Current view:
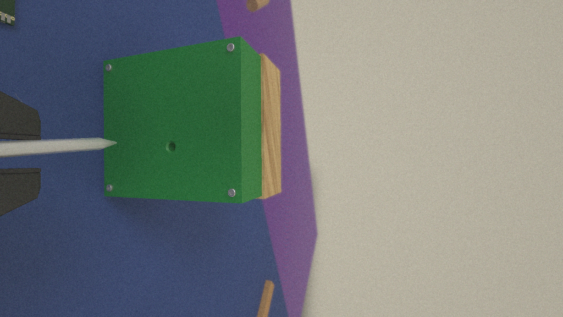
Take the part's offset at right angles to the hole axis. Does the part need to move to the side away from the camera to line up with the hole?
Yes
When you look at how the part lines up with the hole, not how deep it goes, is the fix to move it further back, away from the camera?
Yes
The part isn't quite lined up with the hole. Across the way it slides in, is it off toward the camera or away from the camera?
toward
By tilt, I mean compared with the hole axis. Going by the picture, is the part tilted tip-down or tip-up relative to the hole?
tip-up
